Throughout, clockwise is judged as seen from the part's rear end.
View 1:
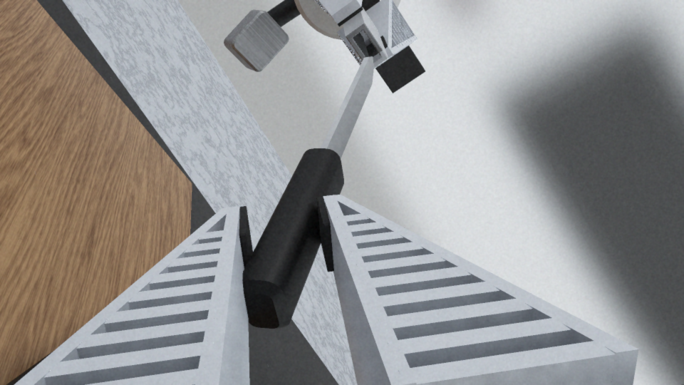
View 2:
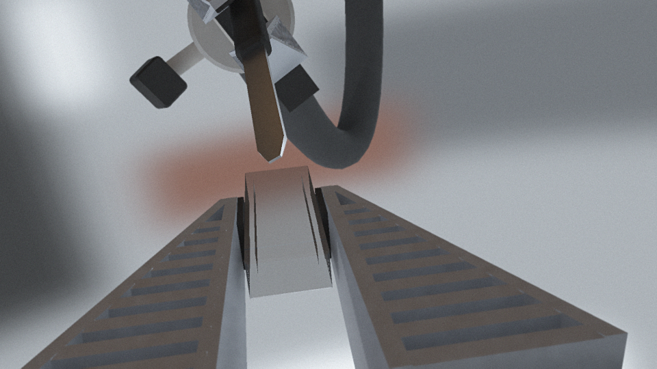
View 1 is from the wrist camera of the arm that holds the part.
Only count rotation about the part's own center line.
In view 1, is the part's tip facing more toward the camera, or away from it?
Away
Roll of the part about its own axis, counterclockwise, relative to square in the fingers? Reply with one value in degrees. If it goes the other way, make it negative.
6.0
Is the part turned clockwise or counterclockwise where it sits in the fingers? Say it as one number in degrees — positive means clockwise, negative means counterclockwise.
-6.0
